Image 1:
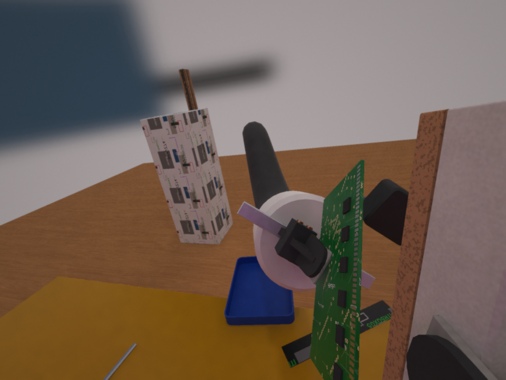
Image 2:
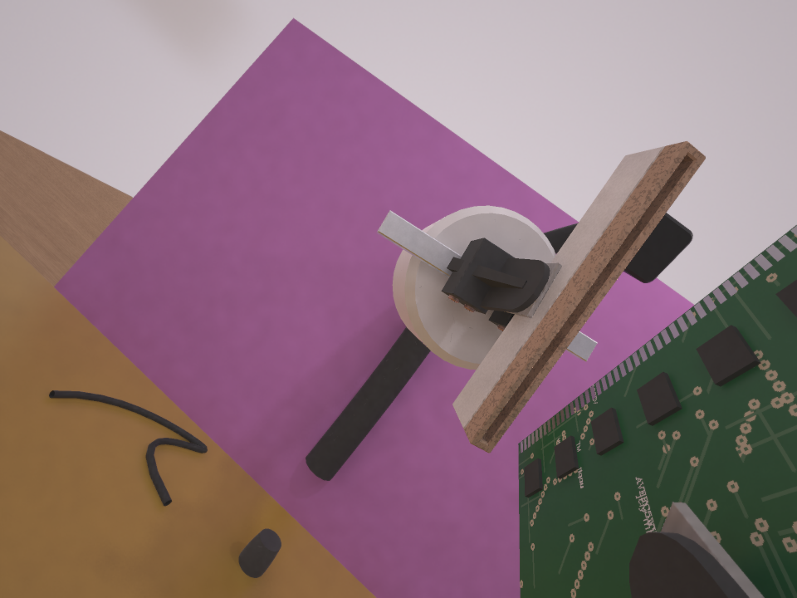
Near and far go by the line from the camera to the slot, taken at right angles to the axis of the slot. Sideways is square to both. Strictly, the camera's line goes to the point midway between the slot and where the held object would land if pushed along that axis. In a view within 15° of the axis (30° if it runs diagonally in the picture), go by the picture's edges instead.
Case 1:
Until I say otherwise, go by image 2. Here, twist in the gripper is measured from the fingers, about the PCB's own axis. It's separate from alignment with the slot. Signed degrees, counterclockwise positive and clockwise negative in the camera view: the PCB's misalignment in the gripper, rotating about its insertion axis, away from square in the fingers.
-17°
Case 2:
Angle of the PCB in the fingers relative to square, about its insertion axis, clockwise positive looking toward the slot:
+17°
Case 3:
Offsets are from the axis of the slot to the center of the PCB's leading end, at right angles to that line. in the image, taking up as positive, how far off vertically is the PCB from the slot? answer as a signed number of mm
-4 mm
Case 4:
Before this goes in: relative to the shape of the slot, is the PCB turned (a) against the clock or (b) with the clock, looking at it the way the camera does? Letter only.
a
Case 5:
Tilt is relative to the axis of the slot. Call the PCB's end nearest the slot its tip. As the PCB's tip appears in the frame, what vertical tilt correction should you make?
Tip tilted down
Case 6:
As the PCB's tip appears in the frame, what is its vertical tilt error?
Tip tilted up
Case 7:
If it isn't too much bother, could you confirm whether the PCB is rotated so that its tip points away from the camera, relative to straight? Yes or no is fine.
Yes
